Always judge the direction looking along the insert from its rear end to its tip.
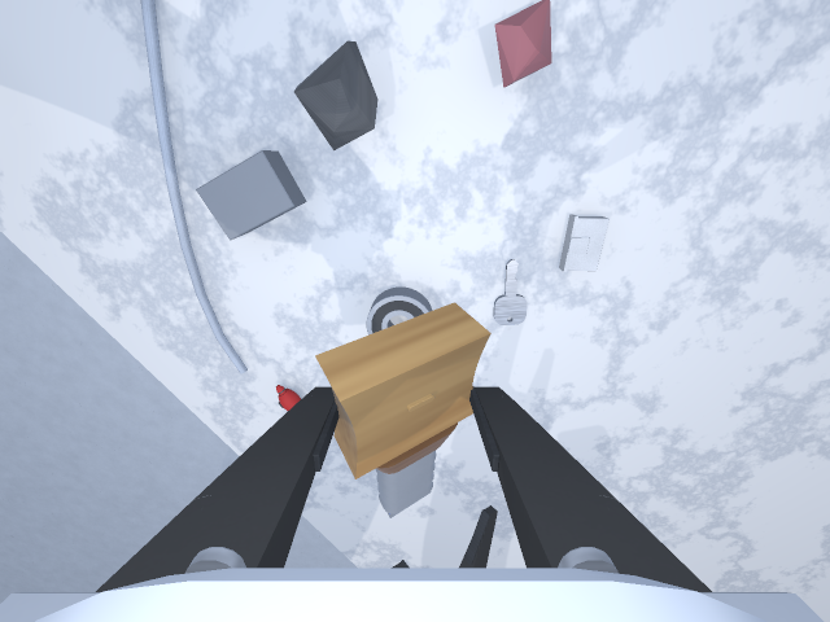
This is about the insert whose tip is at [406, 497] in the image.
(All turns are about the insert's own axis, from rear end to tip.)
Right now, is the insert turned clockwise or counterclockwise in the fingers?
counterclockwise
